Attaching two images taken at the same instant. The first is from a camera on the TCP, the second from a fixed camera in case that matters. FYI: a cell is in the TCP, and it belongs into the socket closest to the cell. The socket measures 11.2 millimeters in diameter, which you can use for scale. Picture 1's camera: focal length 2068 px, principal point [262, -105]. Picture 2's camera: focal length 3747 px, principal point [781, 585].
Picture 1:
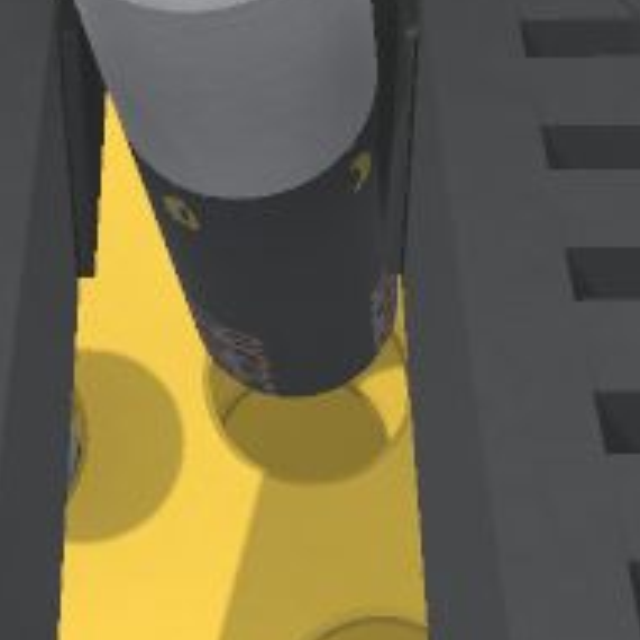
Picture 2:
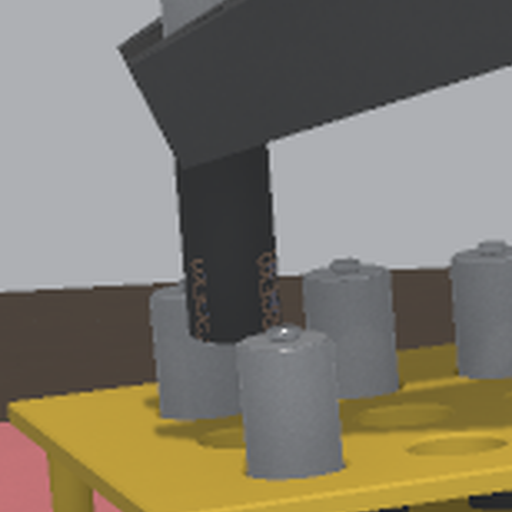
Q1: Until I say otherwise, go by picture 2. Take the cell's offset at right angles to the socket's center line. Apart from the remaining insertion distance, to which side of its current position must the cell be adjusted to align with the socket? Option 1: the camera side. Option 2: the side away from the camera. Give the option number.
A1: 2
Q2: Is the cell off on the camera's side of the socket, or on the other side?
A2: the camera's side
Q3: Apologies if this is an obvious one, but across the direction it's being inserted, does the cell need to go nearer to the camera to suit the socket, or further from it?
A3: further
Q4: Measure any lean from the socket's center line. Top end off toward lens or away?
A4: toward
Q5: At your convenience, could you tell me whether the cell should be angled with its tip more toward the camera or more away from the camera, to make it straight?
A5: Toward
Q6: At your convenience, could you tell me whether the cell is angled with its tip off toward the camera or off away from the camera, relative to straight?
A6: Away
